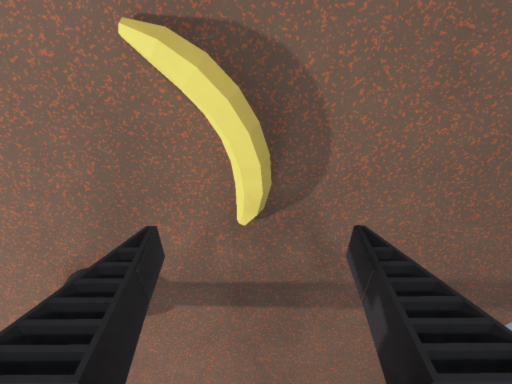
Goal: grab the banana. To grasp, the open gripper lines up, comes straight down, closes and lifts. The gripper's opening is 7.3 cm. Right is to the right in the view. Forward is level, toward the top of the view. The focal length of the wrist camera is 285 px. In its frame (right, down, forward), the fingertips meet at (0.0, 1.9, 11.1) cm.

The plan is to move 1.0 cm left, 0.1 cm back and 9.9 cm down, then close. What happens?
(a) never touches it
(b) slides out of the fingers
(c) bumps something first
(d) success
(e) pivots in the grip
b
